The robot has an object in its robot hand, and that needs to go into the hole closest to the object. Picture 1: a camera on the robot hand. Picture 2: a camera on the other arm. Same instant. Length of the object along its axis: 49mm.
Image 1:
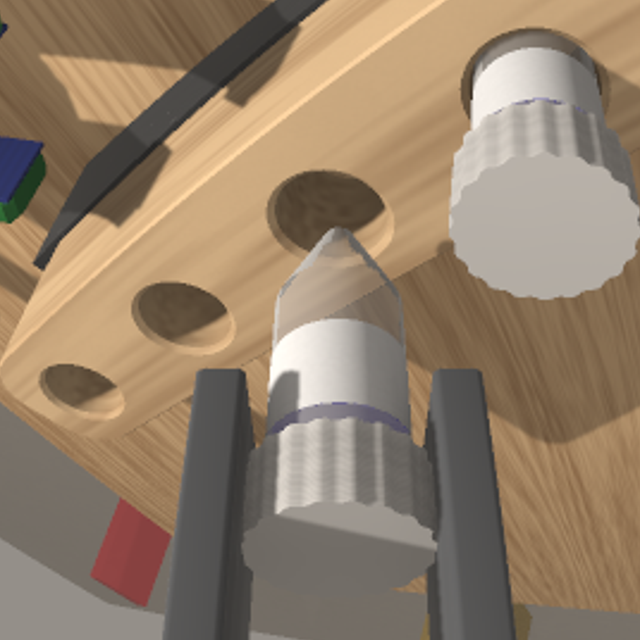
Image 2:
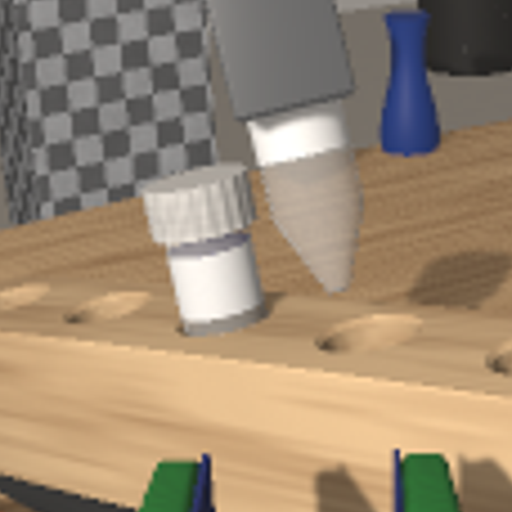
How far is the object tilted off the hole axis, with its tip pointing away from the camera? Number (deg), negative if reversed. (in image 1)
+4.3

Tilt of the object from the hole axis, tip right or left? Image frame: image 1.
Left

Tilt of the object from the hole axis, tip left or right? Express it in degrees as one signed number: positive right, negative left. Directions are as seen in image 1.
-7.3

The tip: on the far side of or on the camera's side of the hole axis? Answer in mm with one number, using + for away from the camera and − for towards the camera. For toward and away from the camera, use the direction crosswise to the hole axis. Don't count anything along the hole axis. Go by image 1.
-4.0

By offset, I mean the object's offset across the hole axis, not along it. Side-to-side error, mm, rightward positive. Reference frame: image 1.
1.8 mm

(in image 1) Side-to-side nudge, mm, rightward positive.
-1.8 mm
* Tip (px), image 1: x=339, y=238
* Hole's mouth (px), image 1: x=329, y=220
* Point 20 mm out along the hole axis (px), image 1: x=307, y=318
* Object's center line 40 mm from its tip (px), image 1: x=338, y=479
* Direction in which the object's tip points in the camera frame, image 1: [0.00, -0.80, 0.60]
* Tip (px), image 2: x=338, y=290
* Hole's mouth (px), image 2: x=368, y=332
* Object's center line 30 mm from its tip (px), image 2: x=296, y=120
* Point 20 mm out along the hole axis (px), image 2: x=348, y=221
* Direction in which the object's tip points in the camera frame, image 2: [0.23, 0.92, 0.31]
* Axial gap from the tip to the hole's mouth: 7.8 mm
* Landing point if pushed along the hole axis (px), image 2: x=347, y=332
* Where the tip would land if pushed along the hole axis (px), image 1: x=346, y=203

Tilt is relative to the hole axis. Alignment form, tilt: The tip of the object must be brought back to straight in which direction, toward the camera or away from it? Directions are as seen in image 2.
The tip must be brought back 7.9° away from the camera.

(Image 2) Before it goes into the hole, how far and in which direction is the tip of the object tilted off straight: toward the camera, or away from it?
7.9° toward the camera
